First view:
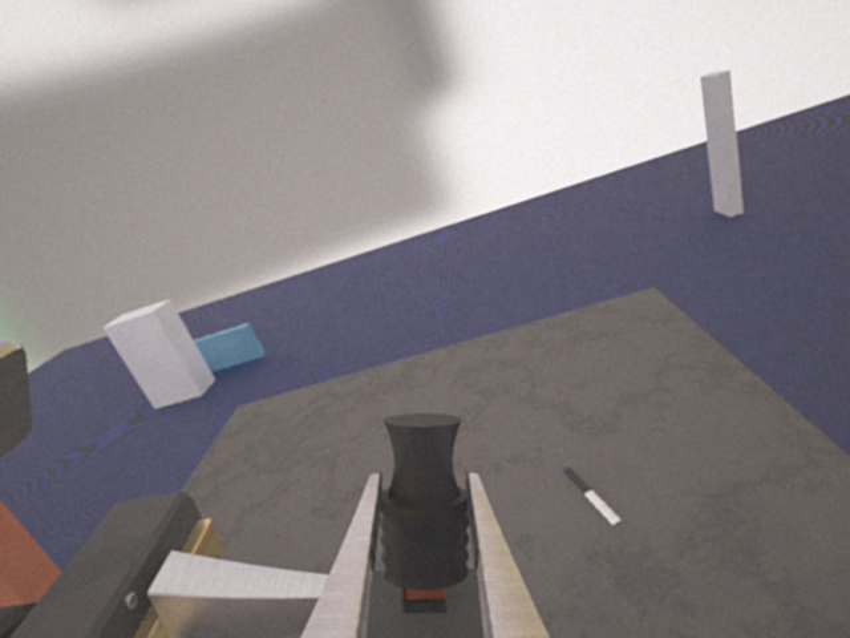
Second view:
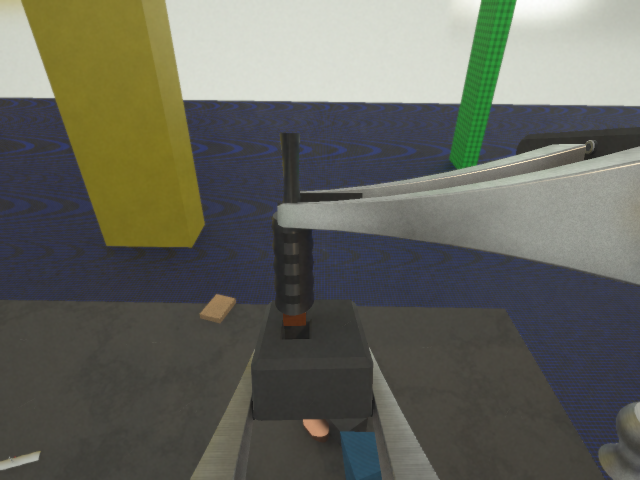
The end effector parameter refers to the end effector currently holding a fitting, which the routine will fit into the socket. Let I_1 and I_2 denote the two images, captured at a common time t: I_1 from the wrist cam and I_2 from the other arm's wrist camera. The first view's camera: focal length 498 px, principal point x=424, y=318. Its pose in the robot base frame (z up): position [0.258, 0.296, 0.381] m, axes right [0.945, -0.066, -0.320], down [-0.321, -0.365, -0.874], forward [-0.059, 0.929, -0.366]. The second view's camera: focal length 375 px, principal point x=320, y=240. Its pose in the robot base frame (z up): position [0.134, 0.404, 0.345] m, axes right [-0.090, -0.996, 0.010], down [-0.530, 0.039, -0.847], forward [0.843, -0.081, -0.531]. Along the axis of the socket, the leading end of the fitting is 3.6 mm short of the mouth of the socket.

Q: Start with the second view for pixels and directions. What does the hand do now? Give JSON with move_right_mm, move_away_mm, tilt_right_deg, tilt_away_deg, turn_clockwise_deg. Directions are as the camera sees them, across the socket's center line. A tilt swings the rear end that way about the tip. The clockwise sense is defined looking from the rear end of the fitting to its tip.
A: {"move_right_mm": 0.2, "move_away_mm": -0.3, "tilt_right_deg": 0, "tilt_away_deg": 0, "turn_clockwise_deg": 0}

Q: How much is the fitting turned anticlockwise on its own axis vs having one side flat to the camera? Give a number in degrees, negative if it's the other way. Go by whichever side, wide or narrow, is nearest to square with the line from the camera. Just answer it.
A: -3
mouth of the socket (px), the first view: x=425, y=598
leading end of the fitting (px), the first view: x=425, y=588
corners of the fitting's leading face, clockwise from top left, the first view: x=408, y=579, x=443, y=578, x=444, y=598, x=407, y=599
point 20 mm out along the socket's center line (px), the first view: x=424, y=547
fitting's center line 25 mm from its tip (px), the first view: x=424, y=522
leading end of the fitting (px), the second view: x=295, y=318
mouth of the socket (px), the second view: x=296, y=328
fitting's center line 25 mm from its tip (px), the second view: x=293, y=244
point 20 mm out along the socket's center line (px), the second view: x=295, y=270
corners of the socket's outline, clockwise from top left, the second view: x=284, y=320, x=309, y=319, x=309, y=337, x=281, y=338
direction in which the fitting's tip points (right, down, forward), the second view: [0.01, 0.97, 0.25]
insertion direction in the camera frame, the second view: [0.01, 0.97, 0.24]
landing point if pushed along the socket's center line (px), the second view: x=295, y=328
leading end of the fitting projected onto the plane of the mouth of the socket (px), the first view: x=425, y=597
